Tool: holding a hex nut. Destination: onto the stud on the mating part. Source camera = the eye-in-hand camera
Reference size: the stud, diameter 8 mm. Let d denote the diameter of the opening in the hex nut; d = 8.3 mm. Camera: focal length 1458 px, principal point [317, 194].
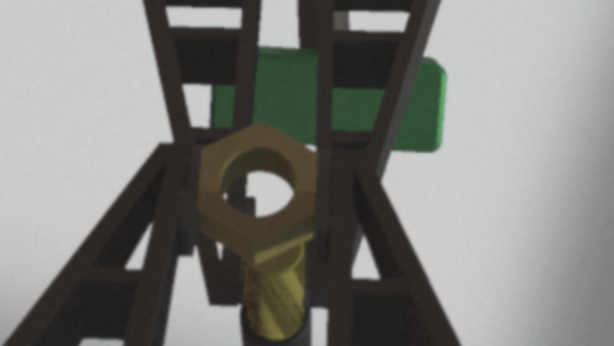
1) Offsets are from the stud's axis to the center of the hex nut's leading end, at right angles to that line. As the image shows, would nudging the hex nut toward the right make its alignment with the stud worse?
No
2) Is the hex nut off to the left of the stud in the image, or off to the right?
It's off to the left.
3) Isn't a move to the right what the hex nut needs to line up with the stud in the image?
Yes
